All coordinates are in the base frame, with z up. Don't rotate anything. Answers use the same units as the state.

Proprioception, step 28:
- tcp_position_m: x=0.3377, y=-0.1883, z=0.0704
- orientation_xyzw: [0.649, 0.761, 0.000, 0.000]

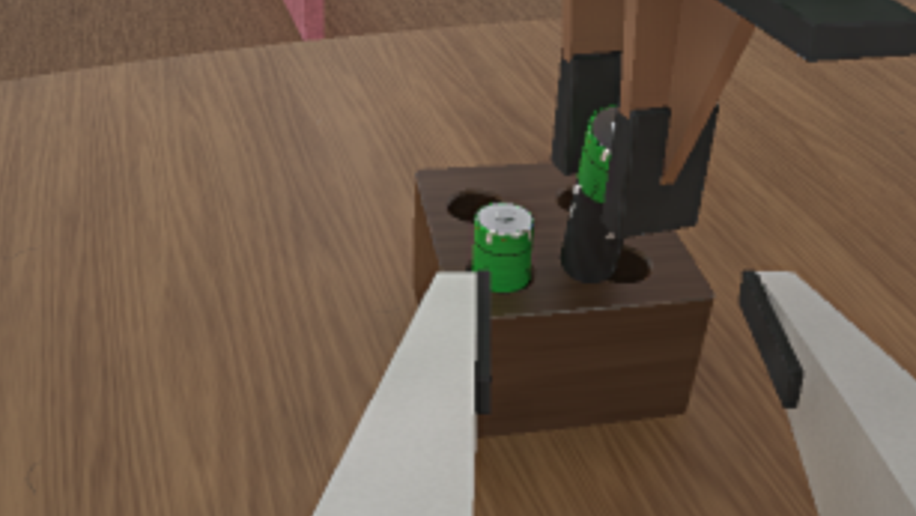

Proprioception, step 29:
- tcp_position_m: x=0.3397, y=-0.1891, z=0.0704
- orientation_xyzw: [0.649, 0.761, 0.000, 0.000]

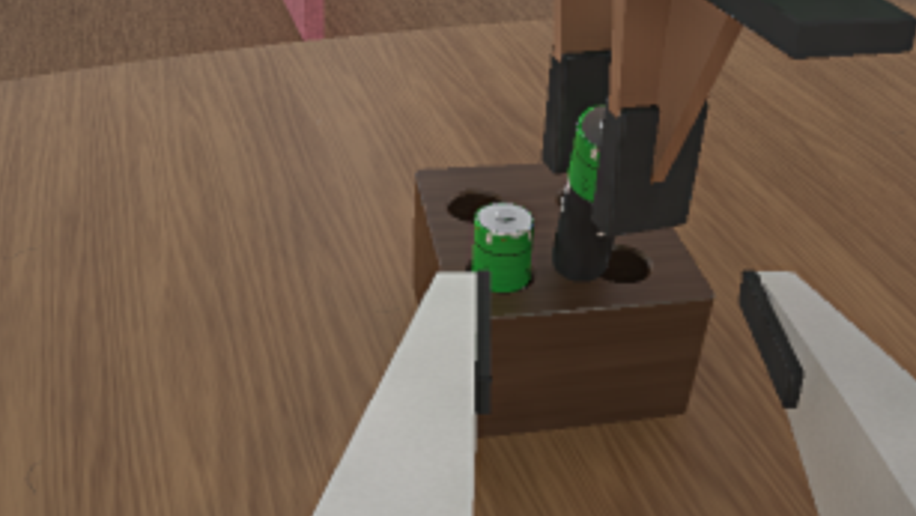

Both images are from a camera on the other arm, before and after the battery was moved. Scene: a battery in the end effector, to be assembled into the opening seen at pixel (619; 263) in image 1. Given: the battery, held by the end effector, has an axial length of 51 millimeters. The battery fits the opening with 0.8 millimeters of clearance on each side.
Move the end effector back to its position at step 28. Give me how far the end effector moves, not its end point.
x=-0.0020, y=0.0008, z=0.0000

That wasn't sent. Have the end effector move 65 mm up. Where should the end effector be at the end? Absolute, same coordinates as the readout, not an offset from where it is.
x=0.3397, y=-0.1891, z=0.1354
